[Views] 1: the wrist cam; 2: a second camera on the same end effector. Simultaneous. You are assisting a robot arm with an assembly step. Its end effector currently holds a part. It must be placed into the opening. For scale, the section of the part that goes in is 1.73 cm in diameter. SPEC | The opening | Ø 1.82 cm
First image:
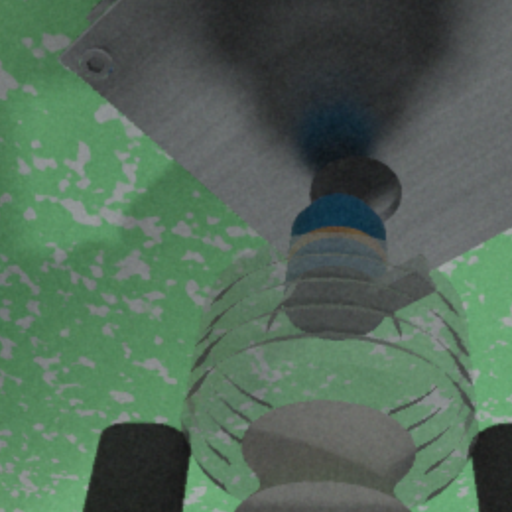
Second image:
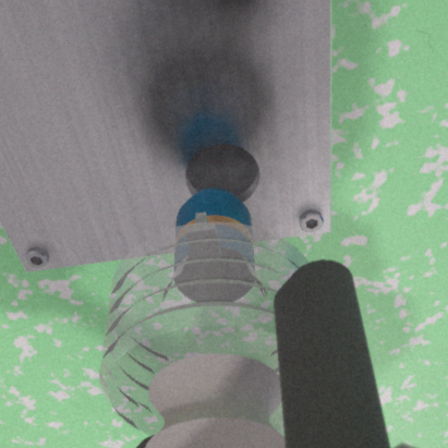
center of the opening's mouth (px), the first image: (355, 194)
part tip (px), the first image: (339, 220)
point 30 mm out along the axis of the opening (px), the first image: (360, 300)
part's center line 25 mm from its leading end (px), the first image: (334, 316)
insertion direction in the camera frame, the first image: [0.00, -0.77, 0.64]
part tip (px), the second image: (213, 209)
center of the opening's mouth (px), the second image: (222, 177)
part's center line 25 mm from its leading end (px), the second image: (214, 286)
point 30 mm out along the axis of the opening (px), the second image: (228, 259)
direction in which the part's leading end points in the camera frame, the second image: [-0.02, -0.77, 0.63]
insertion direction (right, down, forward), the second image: [-0.04, -0.75, 0.66]
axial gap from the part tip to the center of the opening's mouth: 9.6 mm
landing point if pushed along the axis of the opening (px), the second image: (212, 185)
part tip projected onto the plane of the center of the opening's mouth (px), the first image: (338, 190)

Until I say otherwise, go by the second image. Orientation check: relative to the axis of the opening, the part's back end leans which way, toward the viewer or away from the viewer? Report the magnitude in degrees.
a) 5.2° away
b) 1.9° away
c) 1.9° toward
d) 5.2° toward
b

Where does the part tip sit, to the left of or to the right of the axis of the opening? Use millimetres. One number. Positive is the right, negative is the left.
-2.6

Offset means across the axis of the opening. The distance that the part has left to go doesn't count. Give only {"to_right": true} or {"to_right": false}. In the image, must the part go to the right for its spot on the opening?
{"to_right": true}

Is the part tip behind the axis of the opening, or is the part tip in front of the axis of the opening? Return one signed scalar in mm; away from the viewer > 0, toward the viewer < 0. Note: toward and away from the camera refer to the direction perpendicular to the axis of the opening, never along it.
2.3

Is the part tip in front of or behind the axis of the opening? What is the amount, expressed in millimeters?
2.3 mm behind

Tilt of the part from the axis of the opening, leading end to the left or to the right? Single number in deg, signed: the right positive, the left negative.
1.0
